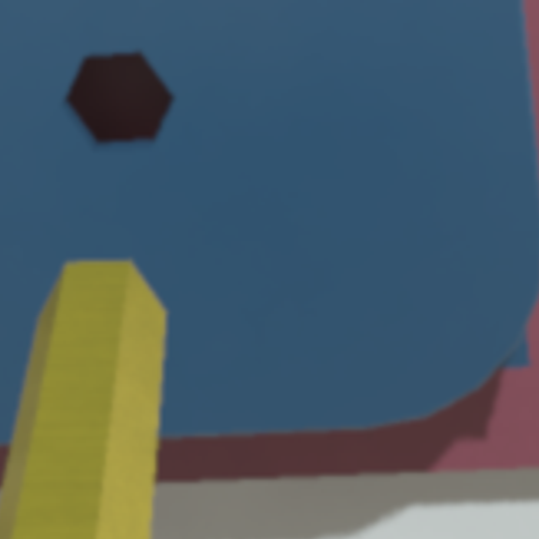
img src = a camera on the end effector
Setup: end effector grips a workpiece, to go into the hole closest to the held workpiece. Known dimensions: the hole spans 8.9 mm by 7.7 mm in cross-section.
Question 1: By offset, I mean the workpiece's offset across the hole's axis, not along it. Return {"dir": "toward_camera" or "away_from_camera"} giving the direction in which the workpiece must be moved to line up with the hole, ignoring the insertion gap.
{"dir": "toward_camera"}
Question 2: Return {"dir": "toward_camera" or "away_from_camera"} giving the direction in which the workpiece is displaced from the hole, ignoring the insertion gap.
{"dir": "away_from_camera"}
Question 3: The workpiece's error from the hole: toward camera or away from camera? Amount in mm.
Away from camera, 5 mm.
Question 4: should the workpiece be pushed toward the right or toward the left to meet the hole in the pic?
toward the left
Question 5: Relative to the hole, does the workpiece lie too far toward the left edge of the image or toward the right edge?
It lies too far toward the right edge.
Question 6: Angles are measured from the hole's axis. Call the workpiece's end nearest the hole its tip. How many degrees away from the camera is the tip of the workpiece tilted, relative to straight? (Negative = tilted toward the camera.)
-2°
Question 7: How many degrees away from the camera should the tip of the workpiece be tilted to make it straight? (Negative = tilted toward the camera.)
2°
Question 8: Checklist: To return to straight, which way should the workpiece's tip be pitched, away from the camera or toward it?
The tip should be pitched 2° away from the camera.
